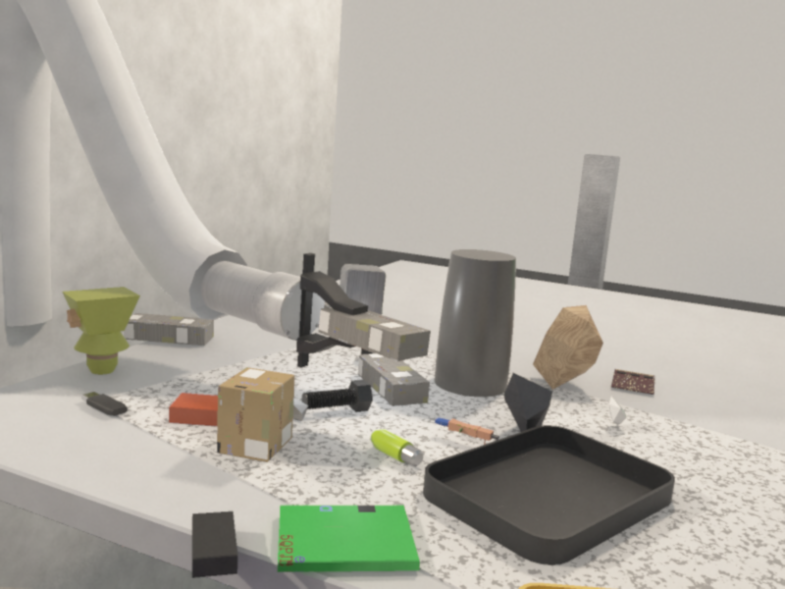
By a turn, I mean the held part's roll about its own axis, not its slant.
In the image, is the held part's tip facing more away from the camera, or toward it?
Toward
